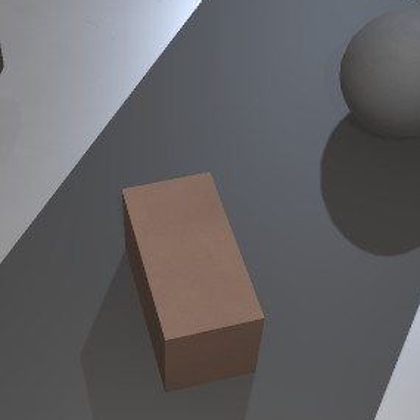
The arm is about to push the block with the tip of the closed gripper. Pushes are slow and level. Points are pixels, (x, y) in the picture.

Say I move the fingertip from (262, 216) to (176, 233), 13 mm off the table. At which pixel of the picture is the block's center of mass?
(188, 279)

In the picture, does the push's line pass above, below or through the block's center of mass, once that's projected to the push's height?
Above it

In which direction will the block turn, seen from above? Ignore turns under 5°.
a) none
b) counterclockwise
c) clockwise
b
